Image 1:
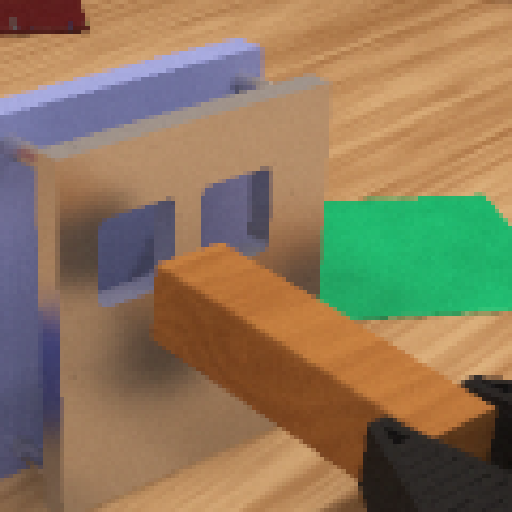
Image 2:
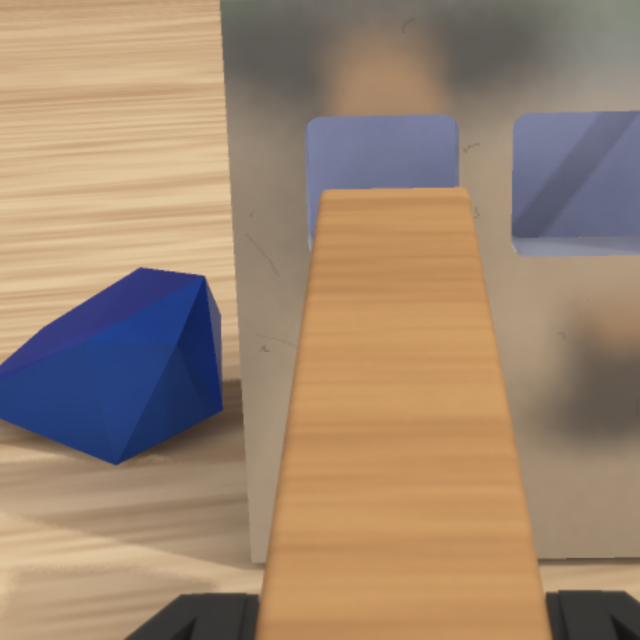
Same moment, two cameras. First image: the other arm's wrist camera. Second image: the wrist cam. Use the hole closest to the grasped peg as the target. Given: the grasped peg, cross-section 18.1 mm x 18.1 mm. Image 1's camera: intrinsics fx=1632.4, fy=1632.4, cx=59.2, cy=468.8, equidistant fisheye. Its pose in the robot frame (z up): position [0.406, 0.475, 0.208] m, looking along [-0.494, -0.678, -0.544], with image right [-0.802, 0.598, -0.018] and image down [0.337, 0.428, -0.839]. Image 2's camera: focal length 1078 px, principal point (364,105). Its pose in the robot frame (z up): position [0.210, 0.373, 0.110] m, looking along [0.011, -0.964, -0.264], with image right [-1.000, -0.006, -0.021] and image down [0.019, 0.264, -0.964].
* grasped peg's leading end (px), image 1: (187,291)
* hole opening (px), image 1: (137,253)
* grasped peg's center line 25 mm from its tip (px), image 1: (269,343)
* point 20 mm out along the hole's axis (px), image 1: (200,286)
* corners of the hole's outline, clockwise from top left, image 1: (98,221), (175,196), (174,283), (98,311)
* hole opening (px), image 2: (382,188)
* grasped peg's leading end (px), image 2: (395,256)
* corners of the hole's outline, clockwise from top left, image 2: (303,117), (459,114), (458,258), (309,260)
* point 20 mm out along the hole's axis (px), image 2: (384,246)
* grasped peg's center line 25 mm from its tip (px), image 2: (397,367)
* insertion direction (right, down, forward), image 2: [0.01, -0.26, 0.96]
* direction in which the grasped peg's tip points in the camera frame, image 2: [0.02, -0.31, 0.95]
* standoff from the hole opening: 15 mm
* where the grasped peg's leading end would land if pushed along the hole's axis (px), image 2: (393,213)
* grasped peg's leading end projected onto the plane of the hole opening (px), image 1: (142,266)

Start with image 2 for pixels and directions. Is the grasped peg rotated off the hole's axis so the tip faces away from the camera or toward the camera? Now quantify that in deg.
toward, 3°

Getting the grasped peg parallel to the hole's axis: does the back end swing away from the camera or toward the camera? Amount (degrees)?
toward, 3°

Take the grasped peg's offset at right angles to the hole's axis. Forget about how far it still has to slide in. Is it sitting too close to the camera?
No

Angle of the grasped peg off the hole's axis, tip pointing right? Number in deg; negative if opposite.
1

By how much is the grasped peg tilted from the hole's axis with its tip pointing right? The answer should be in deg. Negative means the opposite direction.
1

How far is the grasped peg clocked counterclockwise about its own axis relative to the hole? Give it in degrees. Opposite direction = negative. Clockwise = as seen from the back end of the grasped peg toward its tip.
0

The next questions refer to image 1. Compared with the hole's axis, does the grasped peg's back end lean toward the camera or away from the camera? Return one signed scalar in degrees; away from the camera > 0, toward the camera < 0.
1
